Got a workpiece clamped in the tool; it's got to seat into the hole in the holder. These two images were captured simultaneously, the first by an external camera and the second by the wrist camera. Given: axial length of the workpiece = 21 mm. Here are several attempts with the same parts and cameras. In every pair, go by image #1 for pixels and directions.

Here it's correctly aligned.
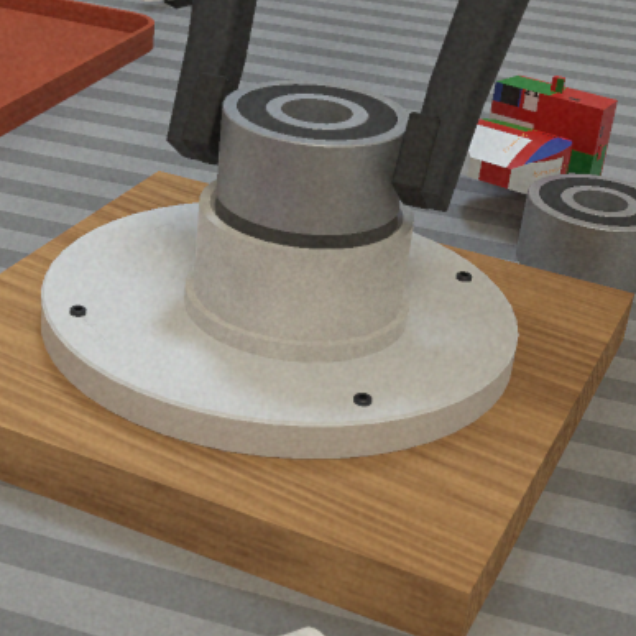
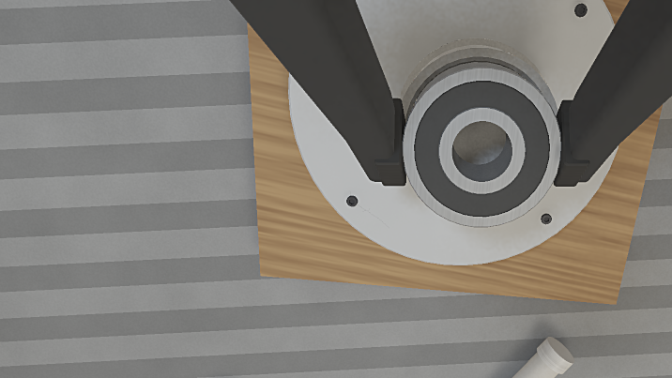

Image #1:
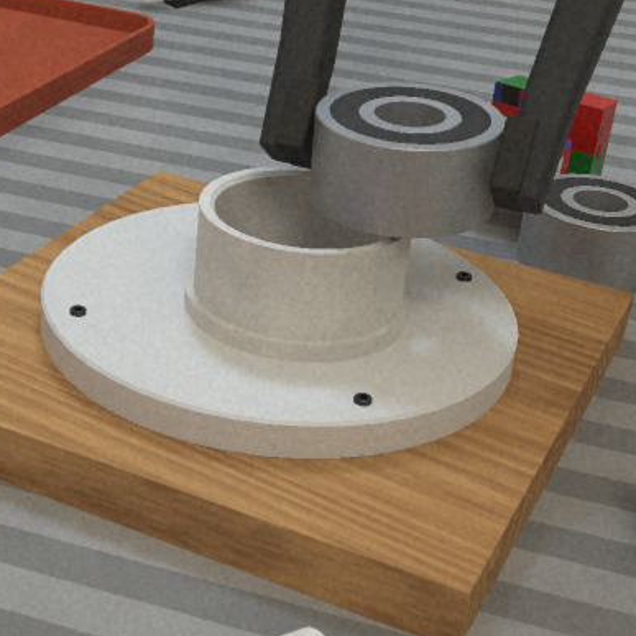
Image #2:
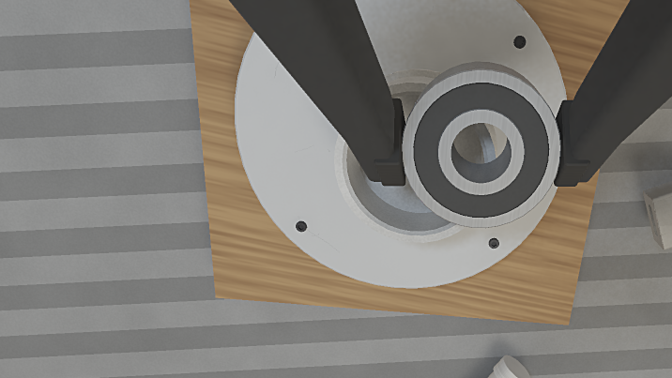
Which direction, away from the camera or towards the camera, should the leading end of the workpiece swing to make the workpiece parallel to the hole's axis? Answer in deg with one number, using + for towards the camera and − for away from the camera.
1

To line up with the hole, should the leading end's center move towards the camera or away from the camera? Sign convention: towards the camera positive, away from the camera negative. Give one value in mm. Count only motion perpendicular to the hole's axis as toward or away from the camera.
5.1

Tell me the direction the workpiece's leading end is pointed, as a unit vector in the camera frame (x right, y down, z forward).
[-0.02, 0.87, 0.50]

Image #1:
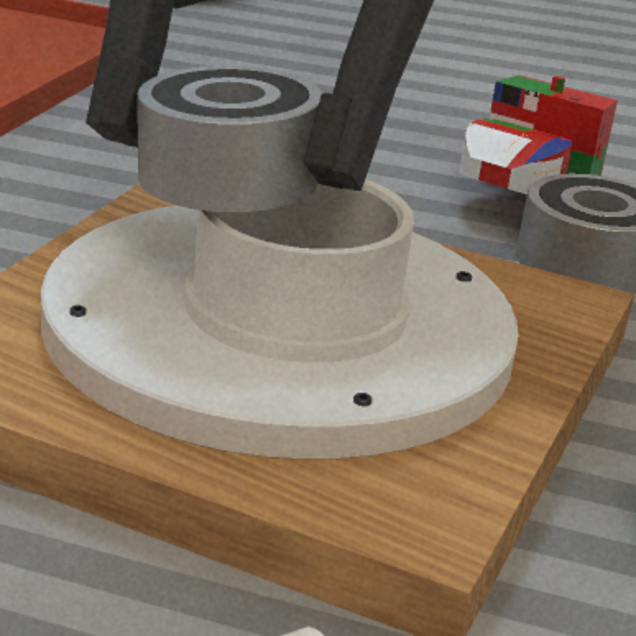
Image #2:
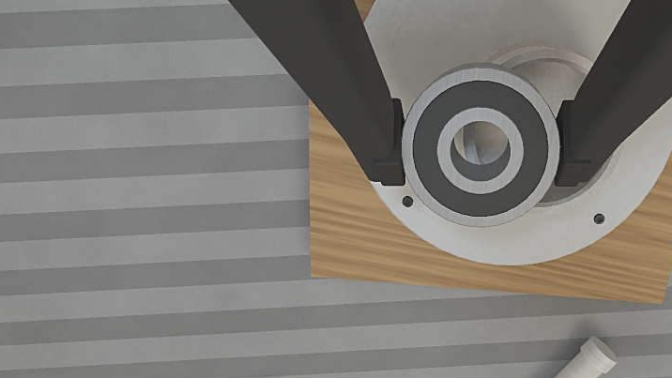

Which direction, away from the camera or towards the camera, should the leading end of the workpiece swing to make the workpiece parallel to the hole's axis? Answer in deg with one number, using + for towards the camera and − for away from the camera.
-1

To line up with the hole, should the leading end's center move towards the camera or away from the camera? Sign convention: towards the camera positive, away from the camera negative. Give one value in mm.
6.1

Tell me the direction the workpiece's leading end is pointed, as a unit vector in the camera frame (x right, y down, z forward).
[0.00, 0.89, 0.46]

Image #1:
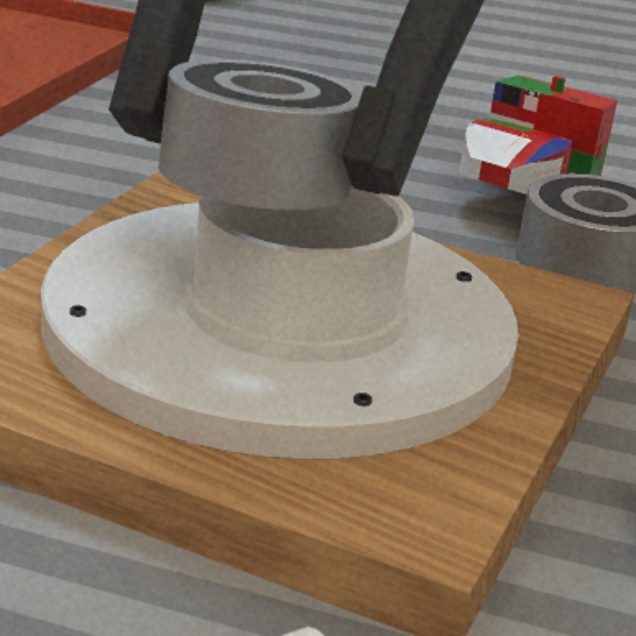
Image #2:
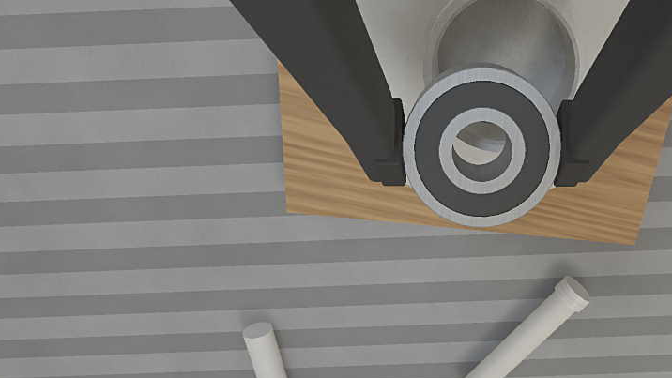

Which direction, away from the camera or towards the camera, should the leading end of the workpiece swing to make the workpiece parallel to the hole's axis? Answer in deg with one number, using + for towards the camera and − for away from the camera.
-5

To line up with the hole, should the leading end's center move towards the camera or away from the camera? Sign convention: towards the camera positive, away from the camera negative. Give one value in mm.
-13.9

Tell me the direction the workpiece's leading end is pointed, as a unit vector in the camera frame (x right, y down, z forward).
[-0.12, 0.91, 0.41]
